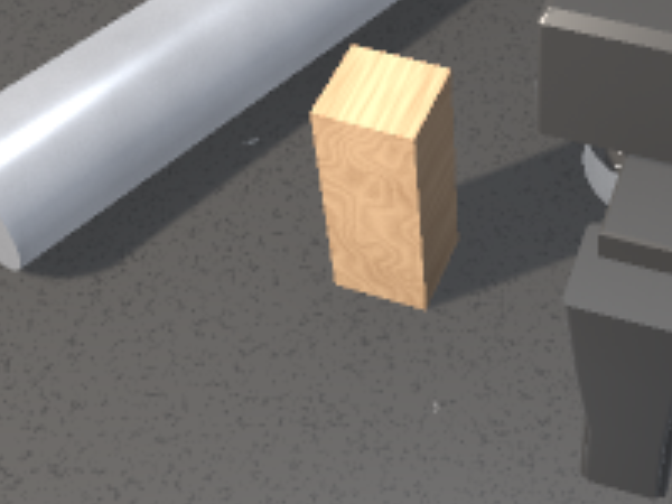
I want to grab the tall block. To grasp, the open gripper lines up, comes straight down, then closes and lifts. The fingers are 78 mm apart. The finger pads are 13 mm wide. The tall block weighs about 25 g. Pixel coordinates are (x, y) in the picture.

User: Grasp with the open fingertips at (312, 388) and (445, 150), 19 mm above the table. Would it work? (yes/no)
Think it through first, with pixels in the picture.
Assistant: Way in: clear.
The fingers overlap it by 48 mm from their tips.
Width at the pads: 23 mm
Once gripped, the pads press on it head-on.
Weight: about 25 g
Center of mass: (390, 182), 3 mm horizontally from the middle of where it's gripped
The pads can hold that.
Answer: yes
